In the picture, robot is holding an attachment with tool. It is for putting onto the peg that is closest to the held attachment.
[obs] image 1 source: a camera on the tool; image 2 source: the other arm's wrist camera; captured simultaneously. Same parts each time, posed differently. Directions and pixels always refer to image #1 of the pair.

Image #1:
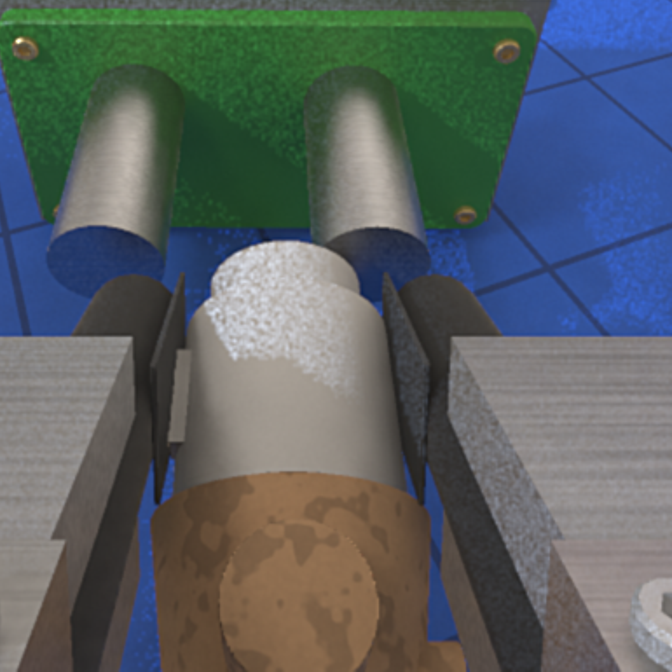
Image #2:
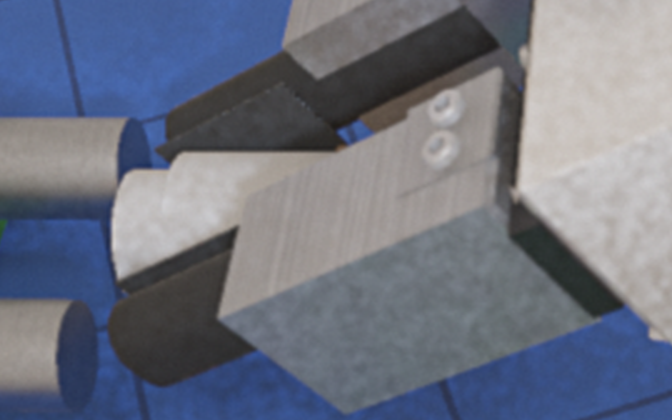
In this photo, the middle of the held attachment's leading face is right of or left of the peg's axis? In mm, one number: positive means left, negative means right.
14.0
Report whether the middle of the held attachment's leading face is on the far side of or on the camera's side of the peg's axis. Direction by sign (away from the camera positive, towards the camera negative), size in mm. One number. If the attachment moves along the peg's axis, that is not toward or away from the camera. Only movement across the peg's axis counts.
1.2

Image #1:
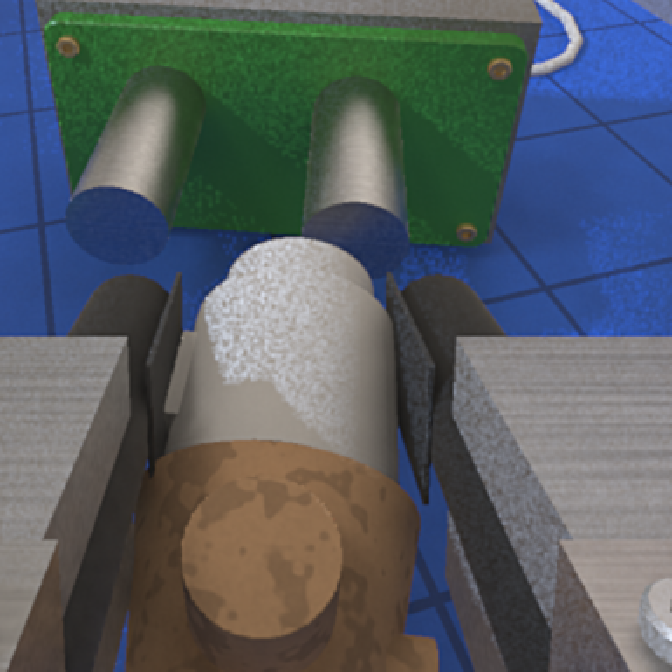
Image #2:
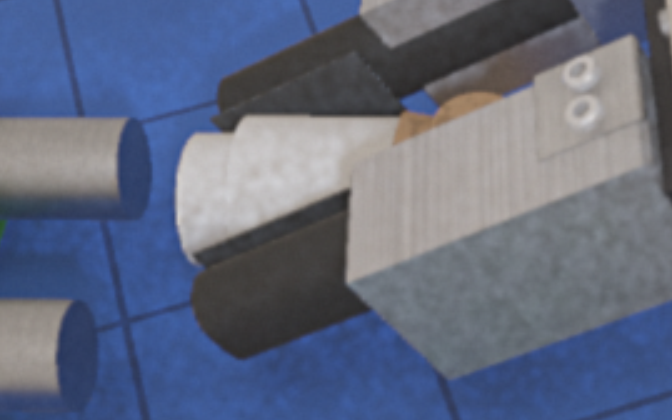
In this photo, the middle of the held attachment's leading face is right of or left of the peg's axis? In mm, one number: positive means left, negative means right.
8.7
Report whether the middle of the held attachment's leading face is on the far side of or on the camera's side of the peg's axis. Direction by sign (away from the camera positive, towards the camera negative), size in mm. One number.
-1.5

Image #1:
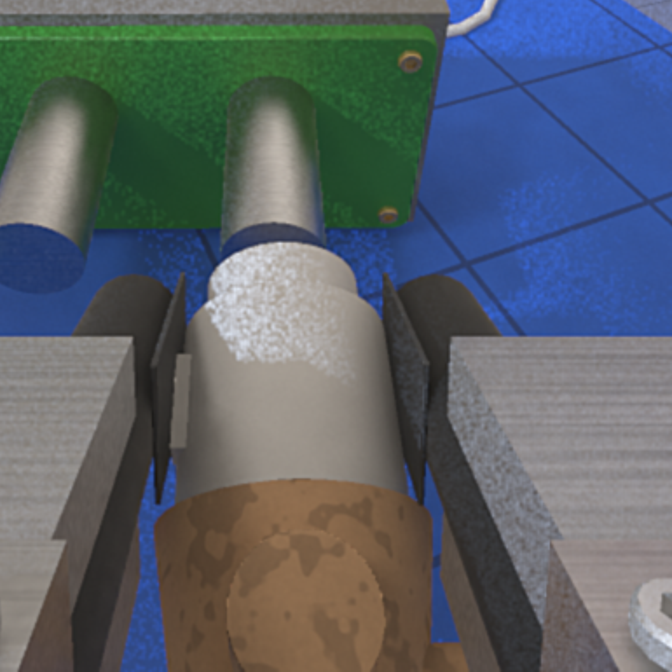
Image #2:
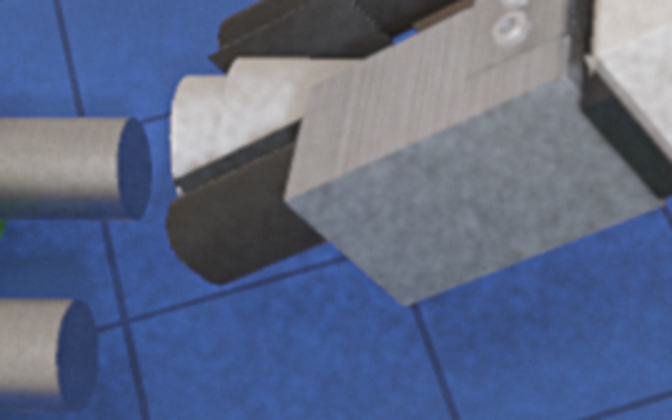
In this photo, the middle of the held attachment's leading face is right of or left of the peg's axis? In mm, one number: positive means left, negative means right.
-1.4
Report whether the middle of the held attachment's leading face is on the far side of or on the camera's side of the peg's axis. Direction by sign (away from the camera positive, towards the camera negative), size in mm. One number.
-5.7
